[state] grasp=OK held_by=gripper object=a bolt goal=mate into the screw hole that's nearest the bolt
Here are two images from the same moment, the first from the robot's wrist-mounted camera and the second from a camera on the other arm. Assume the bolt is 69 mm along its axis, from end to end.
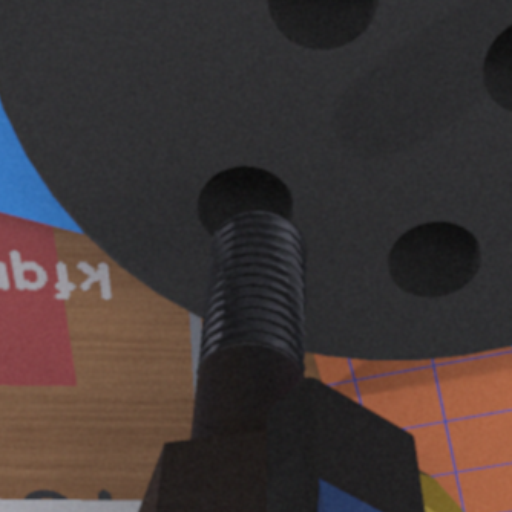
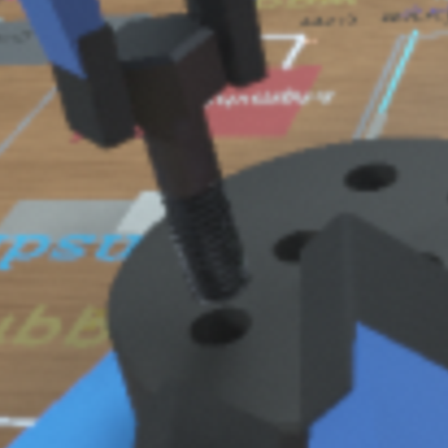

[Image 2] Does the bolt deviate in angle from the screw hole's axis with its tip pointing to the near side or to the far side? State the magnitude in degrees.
1° to the far side
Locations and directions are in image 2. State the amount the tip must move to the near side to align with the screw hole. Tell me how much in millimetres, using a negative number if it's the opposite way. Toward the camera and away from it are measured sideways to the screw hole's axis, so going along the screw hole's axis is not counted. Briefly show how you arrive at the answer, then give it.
Image 2: tip at (220, 286), screw hole at (220, 326)
Image 1: tip at (258, 247), screw hole at (245, 208)
Let g be the gap along the axis, d the offset away from image 2's camera, and s the offset to the right in image 2
s ≈ 2.4 mm
In image 2 it looks 9.8 mm out along the axis: 0.82 g + 0.57 d = 9.8
In image 1 it looks 6.2 mm out along the axis: 0.55 g - 0.73 d - 0.4 s = 6.2
Solving: g = 12.3 mm, d = -0.5 mm
Answer: -0.5
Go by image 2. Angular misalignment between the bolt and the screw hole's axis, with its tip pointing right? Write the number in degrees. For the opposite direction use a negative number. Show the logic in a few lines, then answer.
Tip at (220, 286)
50 mm back along its center line: (170, 112)
If it were straight, that would be at (177, 109)
The difference has a component of 7.2 px left
At about 4.38 px/mm, that's 7.2 / 4.38 = 1.6 mm
Its rear end leans asin(1.6 / 50) = 2° that way, so its tip points right
Answer: 2
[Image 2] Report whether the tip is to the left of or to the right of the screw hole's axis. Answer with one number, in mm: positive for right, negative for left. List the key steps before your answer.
Tip at (220, 286), screw hole at (220, 326)
Gap along the axis ≈ 12.3 mm
Pushed straight in, it lands at (229, 325)
Its miss has a component of 9.3 px right
Scale that way ≈ 3.9 px/mm
Offset = 9.3 / 3.9 = 2.4 mm
Answer: 2.4
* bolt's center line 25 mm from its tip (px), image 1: (252, 349)
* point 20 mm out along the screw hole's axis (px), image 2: (204, 262)
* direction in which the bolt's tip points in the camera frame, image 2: [0.19, 0.81, 0.56]
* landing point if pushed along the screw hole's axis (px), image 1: (259, 205)
